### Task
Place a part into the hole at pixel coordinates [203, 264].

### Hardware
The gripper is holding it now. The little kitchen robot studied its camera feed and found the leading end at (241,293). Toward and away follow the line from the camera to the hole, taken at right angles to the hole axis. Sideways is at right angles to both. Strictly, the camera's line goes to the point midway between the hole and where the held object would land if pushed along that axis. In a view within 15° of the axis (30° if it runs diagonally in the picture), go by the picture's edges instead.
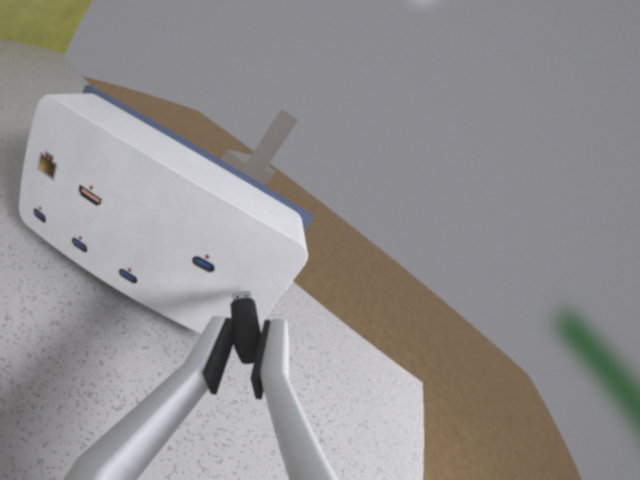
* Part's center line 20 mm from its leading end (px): (246,327)
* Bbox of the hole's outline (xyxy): [193, 257, 212, 270]
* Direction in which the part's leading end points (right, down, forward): [-0.29, -0.50, 0.81]
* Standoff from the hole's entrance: 2.2 mm
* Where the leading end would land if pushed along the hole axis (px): (242,290)

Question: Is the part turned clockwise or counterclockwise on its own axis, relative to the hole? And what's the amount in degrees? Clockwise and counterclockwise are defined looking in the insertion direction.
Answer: 35 deg counterclockwise

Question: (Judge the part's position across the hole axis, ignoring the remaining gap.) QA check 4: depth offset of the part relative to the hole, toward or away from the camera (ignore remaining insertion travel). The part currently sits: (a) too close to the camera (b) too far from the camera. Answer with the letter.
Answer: b

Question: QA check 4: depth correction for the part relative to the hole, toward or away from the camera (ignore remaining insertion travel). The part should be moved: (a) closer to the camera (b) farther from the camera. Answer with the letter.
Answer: a

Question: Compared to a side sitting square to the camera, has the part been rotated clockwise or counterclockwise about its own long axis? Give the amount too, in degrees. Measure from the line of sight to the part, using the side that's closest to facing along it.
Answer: 3 deg counterclockwise

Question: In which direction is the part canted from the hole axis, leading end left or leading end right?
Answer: Left

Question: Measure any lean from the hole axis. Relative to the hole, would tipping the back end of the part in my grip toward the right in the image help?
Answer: No

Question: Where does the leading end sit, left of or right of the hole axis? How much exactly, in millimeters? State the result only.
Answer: 19.6 mm right

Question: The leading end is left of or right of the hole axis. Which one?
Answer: Right
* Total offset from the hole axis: 20.6 mm
